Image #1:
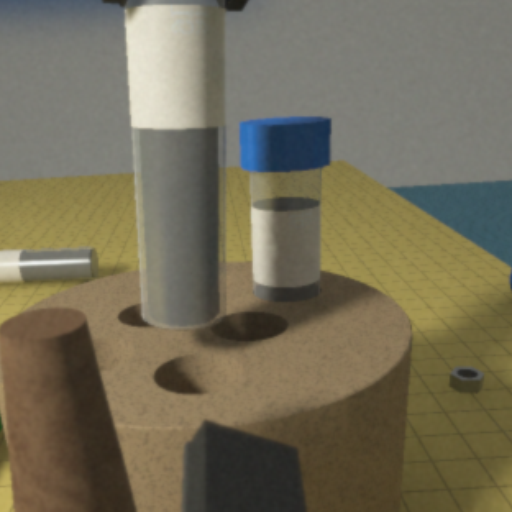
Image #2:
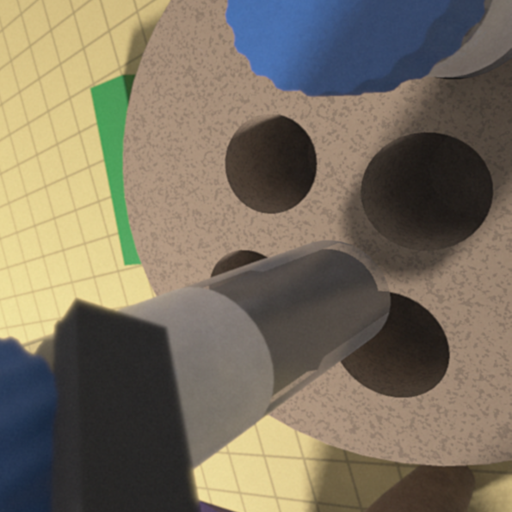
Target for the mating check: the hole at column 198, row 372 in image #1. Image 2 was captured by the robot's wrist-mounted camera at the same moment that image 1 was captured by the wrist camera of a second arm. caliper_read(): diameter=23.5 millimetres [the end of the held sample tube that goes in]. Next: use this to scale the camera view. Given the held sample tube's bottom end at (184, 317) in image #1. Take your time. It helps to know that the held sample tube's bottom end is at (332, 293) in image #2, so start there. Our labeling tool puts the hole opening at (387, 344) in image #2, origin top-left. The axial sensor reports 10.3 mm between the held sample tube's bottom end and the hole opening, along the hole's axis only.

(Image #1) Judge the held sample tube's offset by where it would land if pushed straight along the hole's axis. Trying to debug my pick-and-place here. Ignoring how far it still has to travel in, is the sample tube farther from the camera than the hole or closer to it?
Farther
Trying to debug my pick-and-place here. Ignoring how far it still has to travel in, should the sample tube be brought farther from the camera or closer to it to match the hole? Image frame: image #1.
Closer
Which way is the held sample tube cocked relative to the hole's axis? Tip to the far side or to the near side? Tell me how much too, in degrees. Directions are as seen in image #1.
Near side, 1°
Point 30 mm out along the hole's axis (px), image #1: (191, 264)
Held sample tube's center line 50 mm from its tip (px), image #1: (178, 131)
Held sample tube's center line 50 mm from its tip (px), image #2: (207, 358)
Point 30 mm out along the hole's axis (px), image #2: (327, 390)
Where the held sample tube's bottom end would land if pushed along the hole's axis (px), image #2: (352, 282)
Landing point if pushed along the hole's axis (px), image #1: (187, 350)
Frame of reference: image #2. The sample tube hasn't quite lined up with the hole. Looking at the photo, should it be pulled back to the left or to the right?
It should be pulled back to the right.
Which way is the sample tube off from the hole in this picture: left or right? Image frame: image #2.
left
